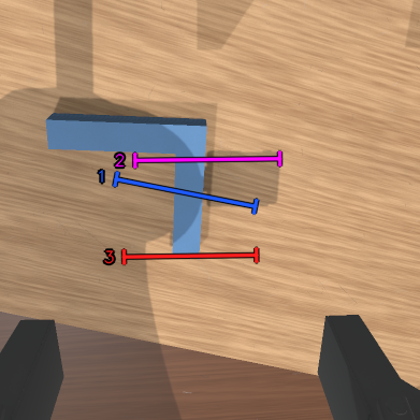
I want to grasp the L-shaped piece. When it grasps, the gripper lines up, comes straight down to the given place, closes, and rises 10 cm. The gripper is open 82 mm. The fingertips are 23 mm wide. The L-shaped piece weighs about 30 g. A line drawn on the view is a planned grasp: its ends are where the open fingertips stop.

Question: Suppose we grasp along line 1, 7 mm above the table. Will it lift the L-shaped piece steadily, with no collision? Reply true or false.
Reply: true
